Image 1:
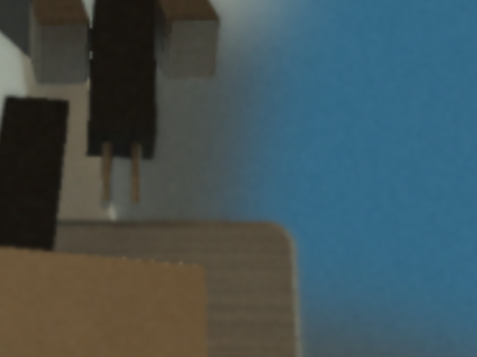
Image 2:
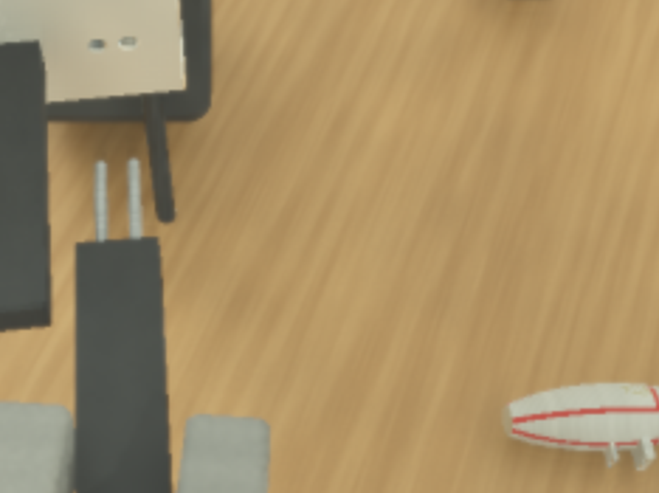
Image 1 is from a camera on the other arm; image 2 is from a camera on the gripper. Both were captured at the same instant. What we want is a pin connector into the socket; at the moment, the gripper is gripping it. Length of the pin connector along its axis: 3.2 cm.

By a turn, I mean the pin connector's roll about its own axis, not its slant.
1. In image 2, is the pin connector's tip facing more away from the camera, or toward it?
away

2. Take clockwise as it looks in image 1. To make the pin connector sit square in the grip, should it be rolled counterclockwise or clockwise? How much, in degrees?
0°
